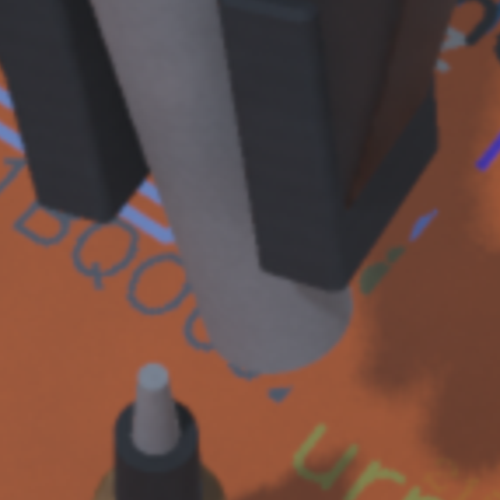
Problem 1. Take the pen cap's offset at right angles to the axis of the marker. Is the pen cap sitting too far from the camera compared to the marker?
No
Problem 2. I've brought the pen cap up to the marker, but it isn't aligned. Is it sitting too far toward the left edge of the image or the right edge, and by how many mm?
The right edge, 9.8 mm
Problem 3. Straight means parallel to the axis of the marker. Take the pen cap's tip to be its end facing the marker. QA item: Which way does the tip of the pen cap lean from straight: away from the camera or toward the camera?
The tip leans 7° toward the camera.
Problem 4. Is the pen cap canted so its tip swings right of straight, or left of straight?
Right
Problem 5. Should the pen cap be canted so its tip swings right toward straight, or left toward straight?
Left
